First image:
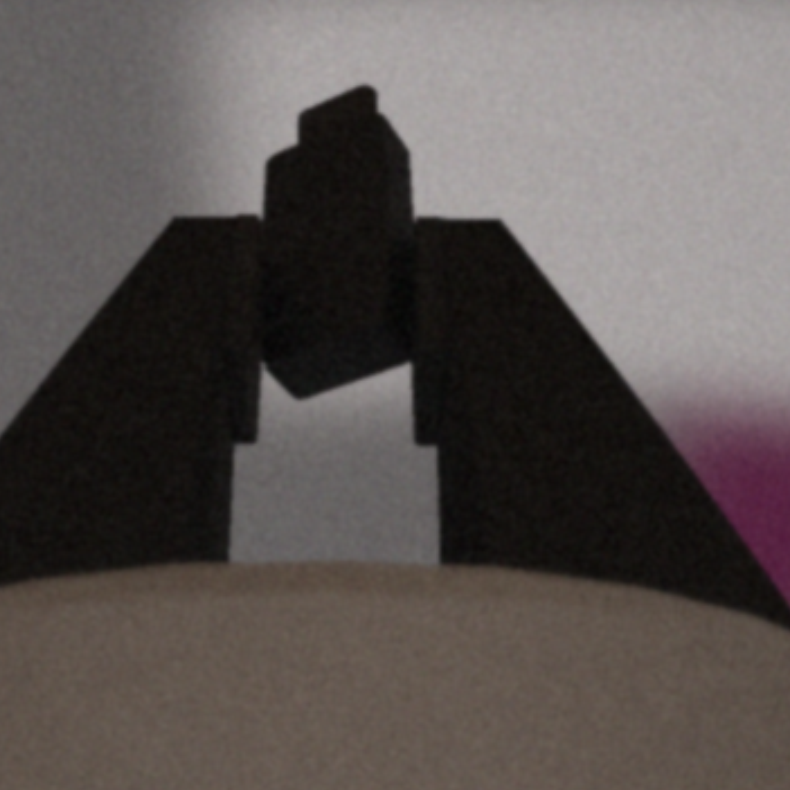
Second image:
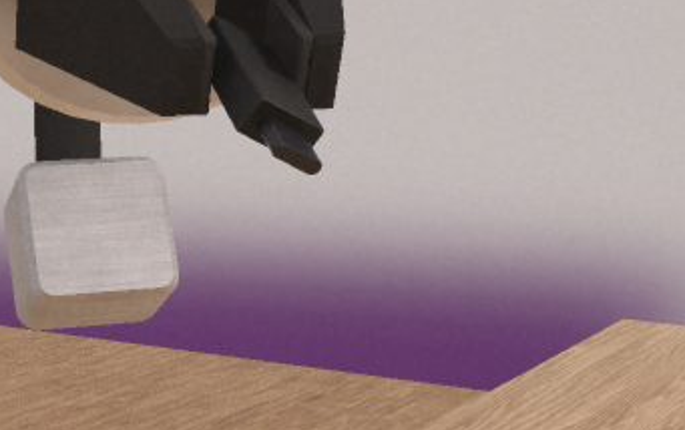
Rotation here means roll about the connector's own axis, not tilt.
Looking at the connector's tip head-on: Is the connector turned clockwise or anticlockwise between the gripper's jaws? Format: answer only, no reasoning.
clockwise
